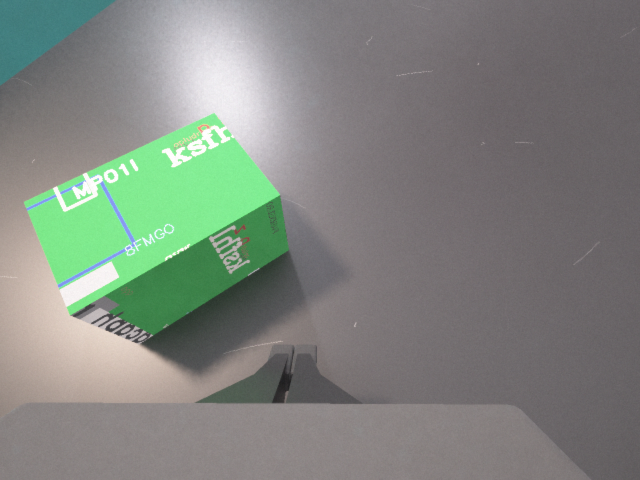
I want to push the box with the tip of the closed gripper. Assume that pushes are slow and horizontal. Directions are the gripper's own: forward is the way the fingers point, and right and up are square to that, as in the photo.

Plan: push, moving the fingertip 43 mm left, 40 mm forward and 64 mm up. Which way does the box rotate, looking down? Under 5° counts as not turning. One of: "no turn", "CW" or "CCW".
CCW

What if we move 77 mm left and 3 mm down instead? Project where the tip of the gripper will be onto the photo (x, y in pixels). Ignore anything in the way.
(122, 358)

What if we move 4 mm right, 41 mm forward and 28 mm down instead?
(306, 370)

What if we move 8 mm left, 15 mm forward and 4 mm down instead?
(280, 348)

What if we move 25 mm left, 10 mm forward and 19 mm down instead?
(244, 382)
